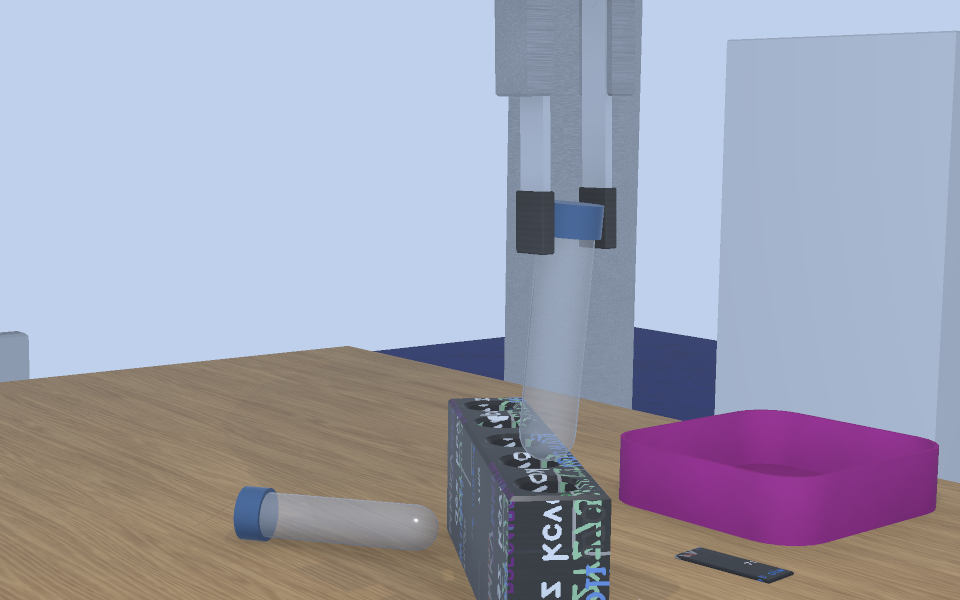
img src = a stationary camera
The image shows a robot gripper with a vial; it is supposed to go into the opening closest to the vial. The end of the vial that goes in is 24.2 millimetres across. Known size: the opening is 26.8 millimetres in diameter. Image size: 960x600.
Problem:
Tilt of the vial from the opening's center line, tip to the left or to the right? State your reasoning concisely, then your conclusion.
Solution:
Tip at x=544, y=459
50 mm back along its center line: x=556, y=344
If it were straight, that would be at x=547, y=343
The difference has a component of 8.9 px to the right
At about 2.37 px/mm, that's 8.9 / 2.37 = 3.8 mm
Its upper end leans asin(3.8 / 50) = 4° that way, so its tip points to the left
Final answer: Left

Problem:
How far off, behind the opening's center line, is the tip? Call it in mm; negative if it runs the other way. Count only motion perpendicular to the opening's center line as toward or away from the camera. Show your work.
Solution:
Tip at x=544, y=459, opening at x=548, y=483
Gap along the axis ≈ 11.5 mm
Pushed straight in, it lands at x=544, y=486
Its miss has a component of 2.6 px toward the viewer
Scale that way ≈ 0.57 px/mm
Offset = 2.6 / 0.57 = 4.6 mm
Final answer: -4.6
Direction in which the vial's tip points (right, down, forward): [-0.09, 0.99, 0.12]
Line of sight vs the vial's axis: 77°
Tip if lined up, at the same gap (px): x=549, y=457
